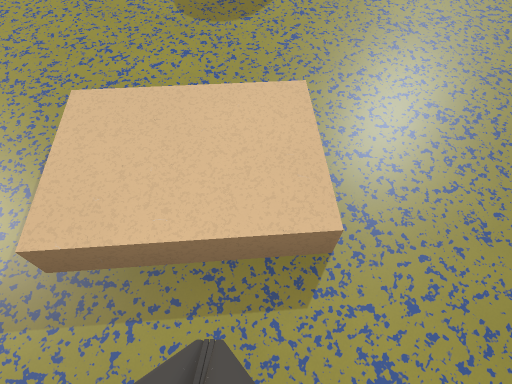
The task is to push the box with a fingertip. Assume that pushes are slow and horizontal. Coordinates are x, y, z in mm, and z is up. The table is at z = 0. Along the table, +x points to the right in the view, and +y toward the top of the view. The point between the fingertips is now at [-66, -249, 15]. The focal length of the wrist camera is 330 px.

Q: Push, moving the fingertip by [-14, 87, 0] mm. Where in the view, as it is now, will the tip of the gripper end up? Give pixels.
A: [194, 167]

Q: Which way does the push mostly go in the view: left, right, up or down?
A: up

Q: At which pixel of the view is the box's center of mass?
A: [191, 165]

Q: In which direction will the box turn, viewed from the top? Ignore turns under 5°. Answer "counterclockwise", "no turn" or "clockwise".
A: no turn

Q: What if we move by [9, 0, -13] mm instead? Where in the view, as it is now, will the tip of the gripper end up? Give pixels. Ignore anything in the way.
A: [237, 365]

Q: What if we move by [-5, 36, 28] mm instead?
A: [194, 233]

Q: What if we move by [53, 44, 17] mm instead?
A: [351, 228]
